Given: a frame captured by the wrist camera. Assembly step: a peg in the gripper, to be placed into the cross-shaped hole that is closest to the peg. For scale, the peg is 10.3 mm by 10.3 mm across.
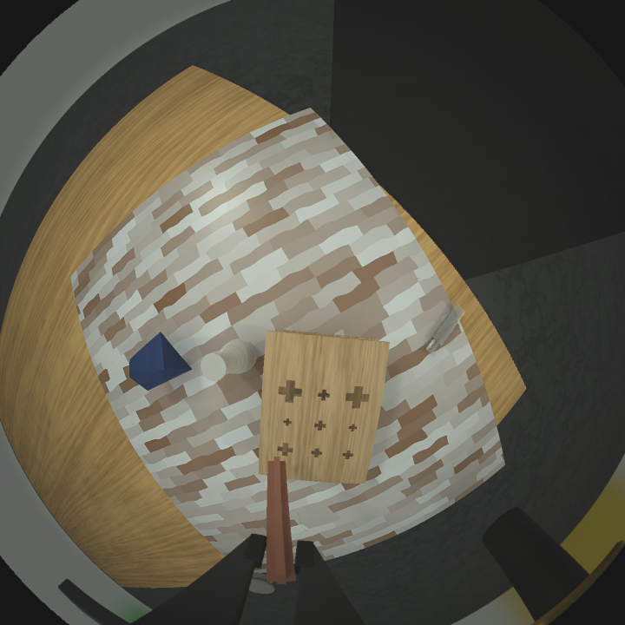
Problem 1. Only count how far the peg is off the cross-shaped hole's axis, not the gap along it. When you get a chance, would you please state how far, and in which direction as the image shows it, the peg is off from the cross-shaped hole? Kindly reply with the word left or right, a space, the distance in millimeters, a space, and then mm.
left 2.7 mm
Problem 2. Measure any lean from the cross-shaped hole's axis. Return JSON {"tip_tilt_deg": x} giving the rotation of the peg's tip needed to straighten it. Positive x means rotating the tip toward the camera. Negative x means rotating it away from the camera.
{"tip_tilt_deg": -5}
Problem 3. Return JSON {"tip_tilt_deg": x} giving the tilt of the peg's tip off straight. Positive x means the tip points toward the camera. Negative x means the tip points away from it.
{"tip_tilt_deg": 5}
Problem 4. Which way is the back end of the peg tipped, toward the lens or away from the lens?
Away from the lens
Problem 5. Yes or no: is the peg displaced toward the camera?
Yes
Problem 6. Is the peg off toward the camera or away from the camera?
toward the camera
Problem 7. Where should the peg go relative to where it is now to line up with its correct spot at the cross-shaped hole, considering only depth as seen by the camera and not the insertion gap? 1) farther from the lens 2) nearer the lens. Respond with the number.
1
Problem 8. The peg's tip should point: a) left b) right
b
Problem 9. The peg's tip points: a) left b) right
a
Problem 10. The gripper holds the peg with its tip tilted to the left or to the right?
The tip is tilted to the left.
